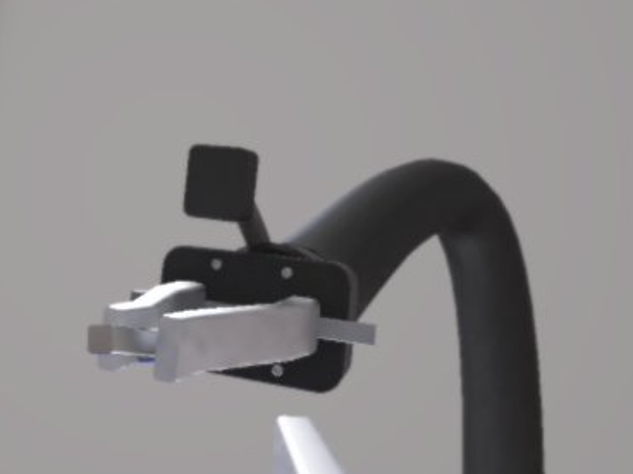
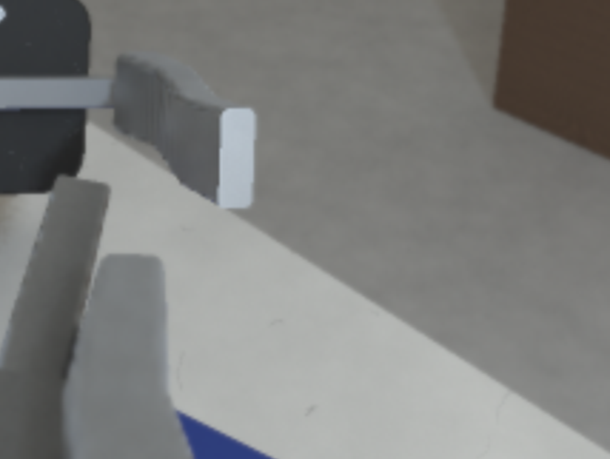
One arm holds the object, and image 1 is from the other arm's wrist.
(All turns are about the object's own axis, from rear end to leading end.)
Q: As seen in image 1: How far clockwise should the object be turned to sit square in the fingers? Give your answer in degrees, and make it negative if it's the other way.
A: 10
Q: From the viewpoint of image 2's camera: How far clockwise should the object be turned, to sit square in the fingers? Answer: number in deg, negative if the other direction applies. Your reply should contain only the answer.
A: -10
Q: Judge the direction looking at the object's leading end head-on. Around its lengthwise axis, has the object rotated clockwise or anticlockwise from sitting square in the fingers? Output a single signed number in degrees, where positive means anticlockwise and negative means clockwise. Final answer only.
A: 10
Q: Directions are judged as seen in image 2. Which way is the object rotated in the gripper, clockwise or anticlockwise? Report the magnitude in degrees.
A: 10° clockwise
